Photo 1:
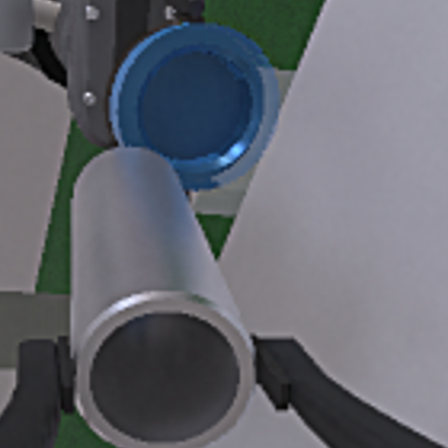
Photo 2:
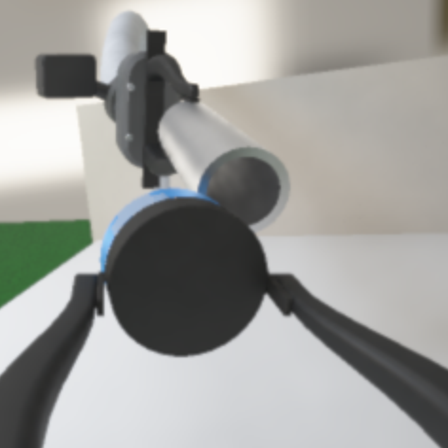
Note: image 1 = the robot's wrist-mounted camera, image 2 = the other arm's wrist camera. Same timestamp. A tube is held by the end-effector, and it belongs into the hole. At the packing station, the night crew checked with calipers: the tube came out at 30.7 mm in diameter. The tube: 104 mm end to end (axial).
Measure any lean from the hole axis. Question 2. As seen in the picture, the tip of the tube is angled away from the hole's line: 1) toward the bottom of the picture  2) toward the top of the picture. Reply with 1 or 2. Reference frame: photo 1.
2
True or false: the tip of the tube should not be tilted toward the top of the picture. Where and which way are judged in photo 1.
True
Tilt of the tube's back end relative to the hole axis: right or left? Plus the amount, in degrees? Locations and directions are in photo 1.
Left, 7 degrees
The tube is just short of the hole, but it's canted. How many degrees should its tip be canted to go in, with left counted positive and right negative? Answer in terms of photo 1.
+7°
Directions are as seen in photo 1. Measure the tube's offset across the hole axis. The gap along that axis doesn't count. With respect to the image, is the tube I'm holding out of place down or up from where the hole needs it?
down
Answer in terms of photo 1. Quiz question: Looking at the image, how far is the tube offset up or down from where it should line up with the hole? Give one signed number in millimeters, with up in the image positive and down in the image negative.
-24.7 mm
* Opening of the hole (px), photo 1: (199,109)
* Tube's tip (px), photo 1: (127,200)
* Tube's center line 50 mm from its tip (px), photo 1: (140,262)
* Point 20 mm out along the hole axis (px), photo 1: (220,116)
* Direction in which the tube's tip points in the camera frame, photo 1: [0.04, -0.35, 0.93]
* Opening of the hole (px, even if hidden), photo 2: (169,257)
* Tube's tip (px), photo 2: (243,192)
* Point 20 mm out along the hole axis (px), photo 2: (157,239)
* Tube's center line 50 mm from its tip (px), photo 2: (210,155)
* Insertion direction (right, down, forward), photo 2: [0.12, 0.27, -0.96]
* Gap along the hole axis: 2.9 mm
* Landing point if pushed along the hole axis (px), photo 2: (246,194)
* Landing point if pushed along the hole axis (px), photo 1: (125,198)
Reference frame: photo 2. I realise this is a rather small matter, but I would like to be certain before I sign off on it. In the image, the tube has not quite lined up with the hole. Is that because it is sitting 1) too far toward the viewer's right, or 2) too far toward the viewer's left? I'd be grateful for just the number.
1
